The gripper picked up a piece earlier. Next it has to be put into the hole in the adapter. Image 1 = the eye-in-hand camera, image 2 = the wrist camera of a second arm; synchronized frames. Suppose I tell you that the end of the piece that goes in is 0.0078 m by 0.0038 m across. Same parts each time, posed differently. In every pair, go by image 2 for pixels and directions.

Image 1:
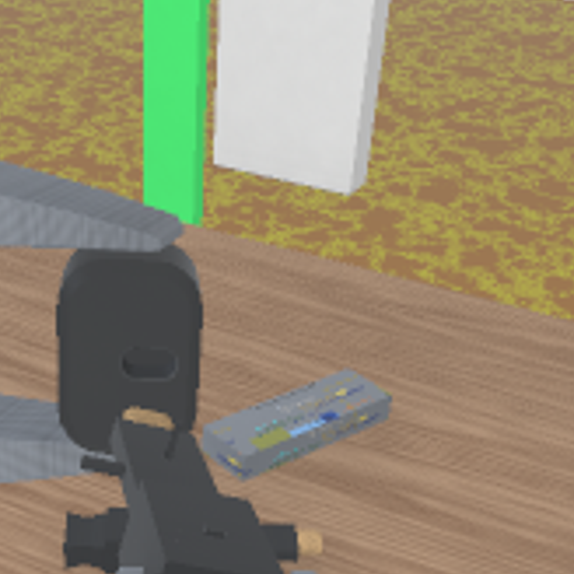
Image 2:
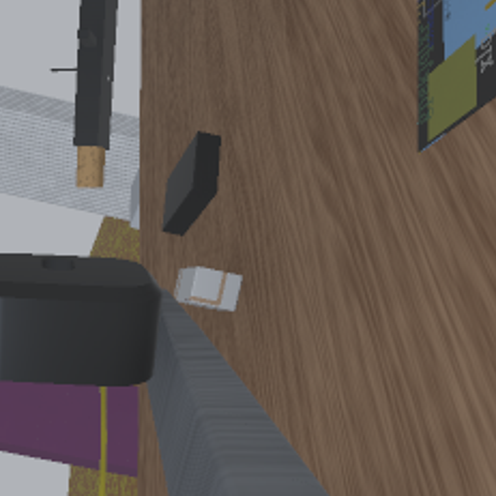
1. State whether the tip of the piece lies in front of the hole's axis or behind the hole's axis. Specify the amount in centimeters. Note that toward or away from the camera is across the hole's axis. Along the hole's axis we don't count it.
0.0 cm
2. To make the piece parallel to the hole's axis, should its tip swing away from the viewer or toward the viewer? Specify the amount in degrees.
away, 7°
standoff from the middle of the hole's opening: 1.3 cm

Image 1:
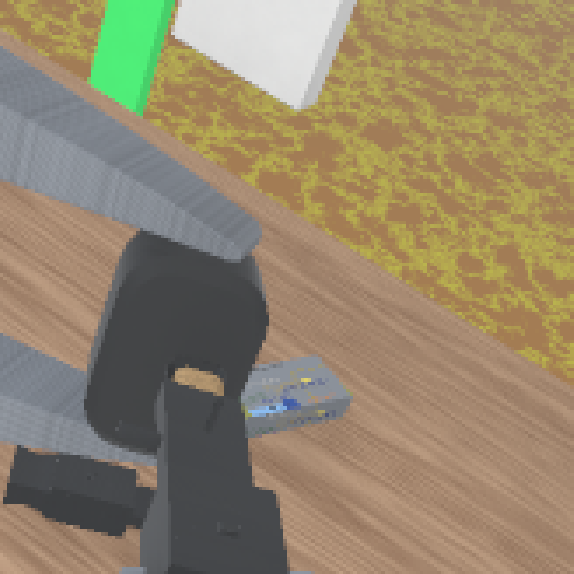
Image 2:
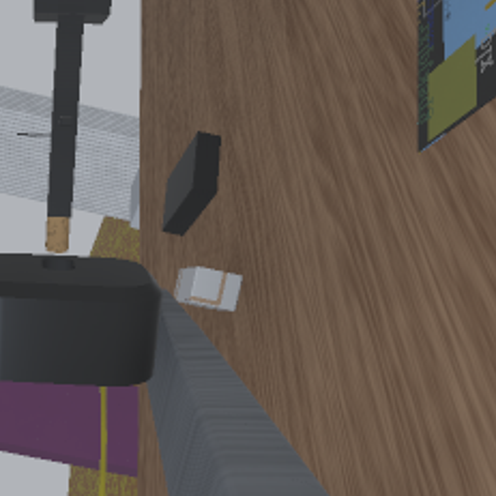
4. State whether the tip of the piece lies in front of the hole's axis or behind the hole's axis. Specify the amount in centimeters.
0.0 cm
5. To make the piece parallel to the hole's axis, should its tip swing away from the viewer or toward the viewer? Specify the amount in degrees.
0°
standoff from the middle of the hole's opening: 0.3 cm

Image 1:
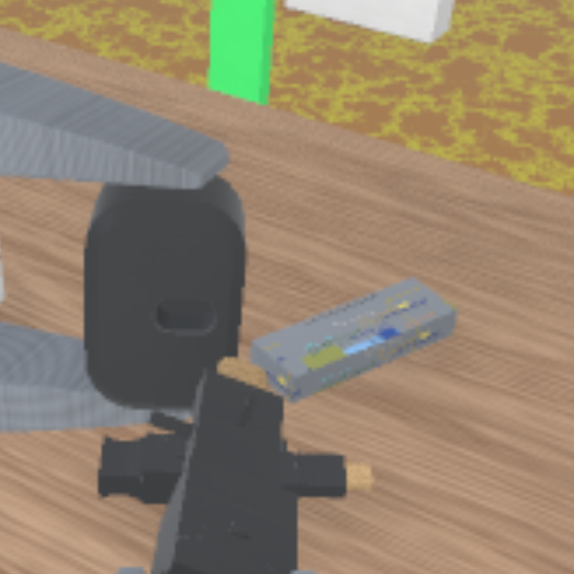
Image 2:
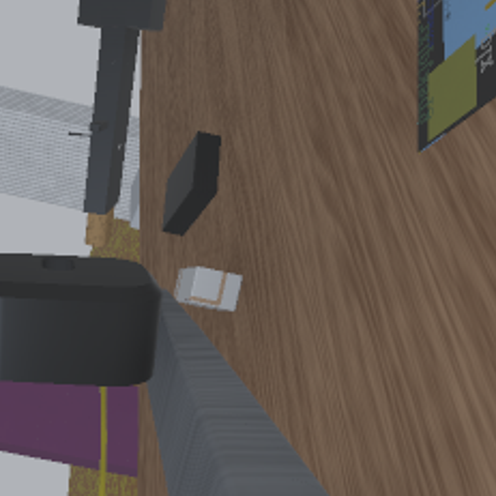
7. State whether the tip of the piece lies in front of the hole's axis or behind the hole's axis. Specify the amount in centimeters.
behind, 1.0 cm
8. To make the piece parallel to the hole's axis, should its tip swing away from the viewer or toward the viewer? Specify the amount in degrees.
toward, 4°
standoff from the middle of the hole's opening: 0.2 cm

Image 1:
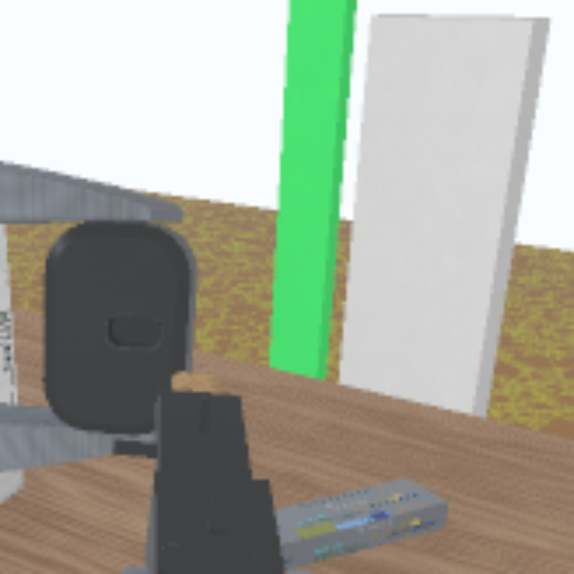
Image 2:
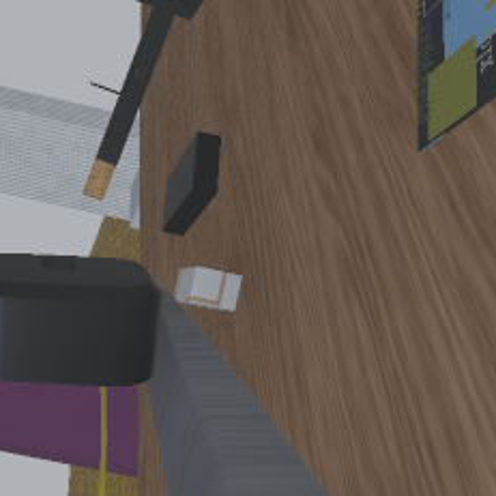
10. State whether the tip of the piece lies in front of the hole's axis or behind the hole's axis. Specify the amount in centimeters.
behind, 1.2 cm
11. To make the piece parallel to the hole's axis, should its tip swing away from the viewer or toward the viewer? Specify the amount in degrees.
away, 9°
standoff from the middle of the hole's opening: 1.0 cm

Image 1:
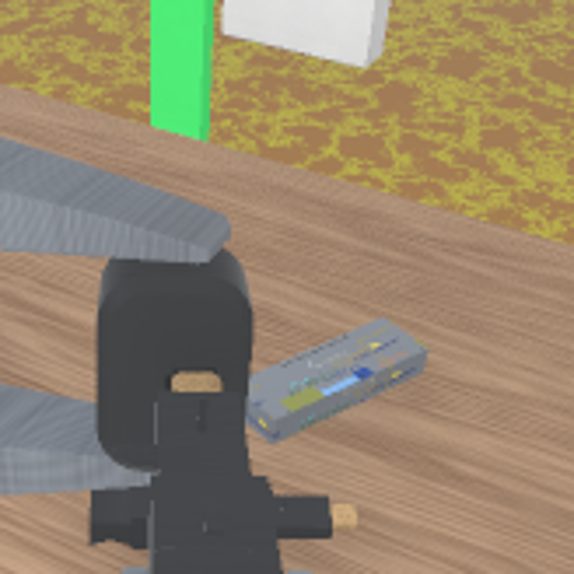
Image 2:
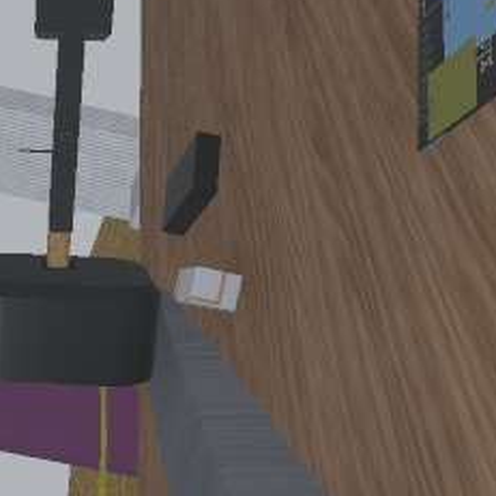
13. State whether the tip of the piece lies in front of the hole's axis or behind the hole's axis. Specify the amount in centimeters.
0.0 cm
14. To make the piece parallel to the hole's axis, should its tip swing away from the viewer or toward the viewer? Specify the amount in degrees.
0°
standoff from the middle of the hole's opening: 0.0 cm
